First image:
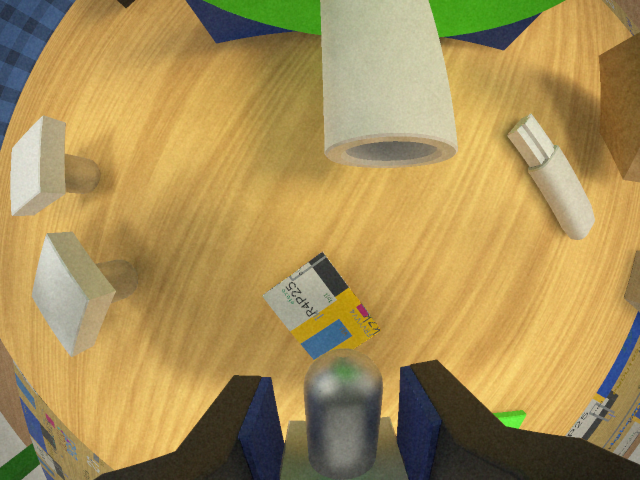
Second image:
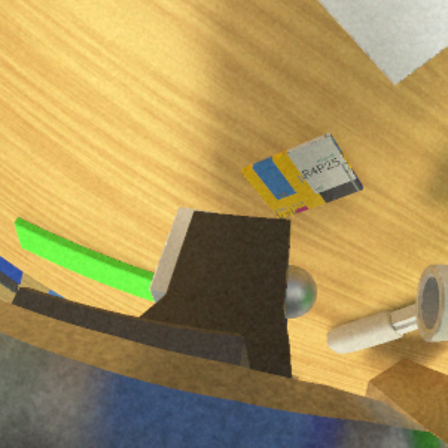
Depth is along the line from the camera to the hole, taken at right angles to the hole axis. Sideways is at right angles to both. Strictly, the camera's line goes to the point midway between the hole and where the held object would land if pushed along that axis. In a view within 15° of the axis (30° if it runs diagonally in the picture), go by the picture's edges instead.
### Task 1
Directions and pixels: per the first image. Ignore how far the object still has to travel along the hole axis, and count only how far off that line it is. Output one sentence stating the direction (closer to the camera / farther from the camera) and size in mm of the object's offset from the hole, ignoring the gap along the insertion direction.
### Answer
The object is 6 mm closer to the camera.
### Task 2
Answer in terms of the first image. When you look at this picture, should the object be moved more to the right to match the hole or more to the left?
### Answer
right
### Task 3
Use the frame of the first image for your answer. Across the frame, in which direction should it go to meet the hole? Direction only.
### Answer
right
